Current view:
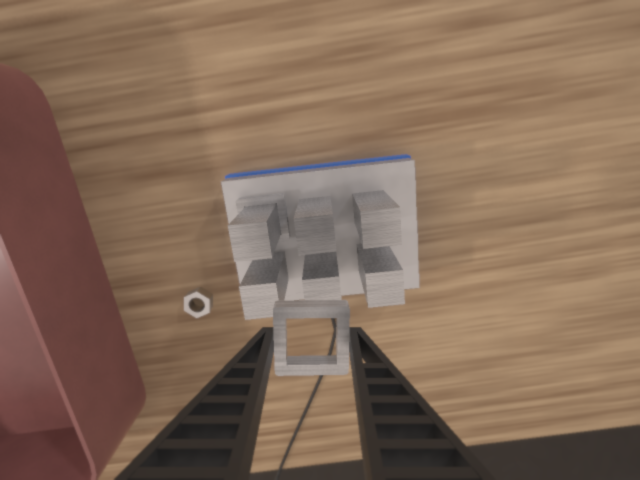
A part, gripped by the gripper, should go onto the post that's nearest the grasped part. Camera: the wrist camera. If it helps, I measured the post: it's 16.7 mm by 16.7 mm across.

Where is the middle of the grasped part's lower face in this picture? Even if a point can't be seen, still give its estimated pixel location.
x=311, y=333
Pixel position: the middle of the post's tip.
x=322, y=295
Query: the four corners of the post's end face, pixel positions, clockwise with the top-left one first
x=301, y=280, x=339, y=276, x=342, y=310, x=306, y=313
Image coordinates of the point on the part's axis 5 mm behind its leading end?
x=311, y=340
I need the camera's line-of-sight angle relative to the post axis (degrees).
25
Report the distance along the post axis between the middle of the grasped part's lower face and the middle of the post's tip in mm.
38.8 mm
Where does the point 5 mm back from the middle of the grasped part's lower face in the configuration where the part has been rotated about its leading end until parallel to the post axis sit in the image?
x=311, y=341
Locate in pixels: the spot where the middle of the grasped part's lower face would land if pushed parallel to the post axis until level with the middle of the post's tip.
x=313, y=288
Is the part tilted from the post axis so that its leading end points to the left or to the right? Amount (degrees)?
2° left
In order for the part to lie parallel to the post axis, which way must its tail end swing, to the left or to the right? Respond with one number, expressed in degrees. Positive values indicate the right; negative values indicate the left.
-2
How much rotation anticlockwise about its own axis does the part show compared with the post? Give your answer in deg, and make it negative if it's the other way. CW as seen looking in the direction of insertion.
-6
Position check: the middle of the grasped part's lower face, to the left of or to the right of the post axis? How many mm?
4.1 mm left
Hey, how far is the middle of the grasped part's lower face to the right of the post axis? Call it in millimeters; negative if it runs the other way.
-4.1
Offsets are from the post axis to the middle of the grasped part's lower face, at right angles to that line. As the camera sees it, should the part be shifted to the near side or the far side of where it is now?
the far side
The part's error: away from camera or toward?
Toward the camera.
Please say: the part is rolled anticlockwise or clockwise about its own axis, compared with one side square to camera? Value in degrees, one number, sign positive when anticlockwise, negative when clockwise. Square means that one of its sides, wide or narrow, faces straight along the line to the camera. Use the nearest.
0
